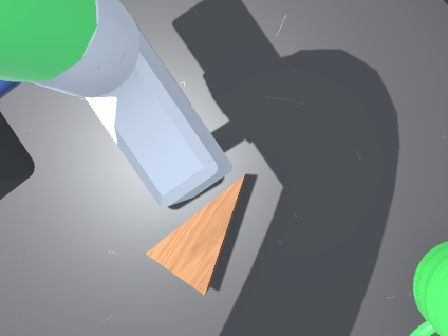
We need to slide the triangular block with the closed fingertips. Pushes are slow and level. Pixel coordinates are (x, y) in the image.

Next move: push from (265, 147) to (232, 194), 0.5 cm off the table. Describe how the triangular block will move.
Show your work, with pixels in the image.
In the image, it goes mostly down.
The center of mass is at (201, 238).
The push's line passes through the center of mass.
Pushing down, through the center of mass, slides it with almost no turn.
Answer: It slides along with almost no turn.
